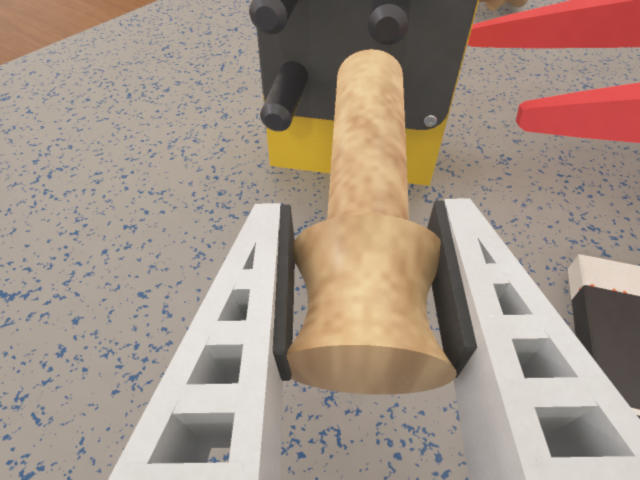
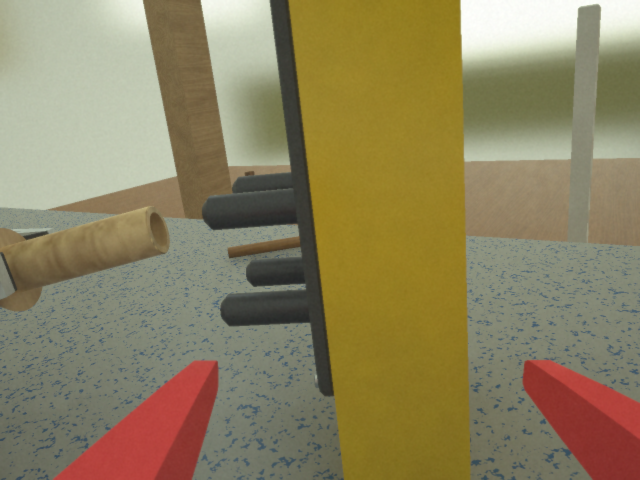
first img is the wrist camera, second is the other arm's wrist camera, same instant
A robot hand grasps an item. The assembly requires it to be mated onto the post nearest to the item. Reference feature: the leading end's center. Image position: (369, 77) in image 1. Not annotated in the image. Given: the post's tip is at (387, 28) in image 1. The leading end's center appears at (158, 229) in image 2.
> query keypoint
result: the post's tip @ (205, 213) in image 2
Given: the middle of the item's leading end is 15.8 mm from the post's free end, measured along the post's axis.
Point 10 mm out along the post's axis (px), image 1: (383, 48)
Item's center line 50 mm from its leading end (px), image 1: (366, 277)
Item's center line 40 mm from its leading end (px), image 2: (32, 264)
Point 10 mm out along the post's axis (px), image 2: (171, 216)
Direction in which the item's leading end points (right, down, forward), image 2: [0.96, -0.26, -0.08]
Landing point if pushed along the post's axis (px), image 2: (210, 225)
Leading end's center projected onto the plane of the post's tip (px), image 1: (376, 44)
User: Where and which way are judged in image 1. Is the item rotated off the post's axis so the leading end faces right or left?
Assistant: Left
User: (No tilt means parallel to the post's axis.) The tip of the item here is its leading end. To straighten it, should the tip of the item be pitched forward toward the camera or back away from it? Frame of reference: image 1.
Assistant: The tip should be pitched back away from the camera.
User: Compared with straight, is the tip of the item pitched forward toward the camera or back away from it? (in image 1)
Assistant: The tip is pitched forward toward the camera.
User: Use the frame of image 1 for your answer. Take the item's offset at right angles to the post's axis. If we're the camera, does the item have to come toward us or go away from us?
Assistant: toward us
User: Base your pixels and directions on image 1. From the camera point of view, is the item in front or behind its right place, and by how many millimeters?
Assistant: Behind, 4.2 mm
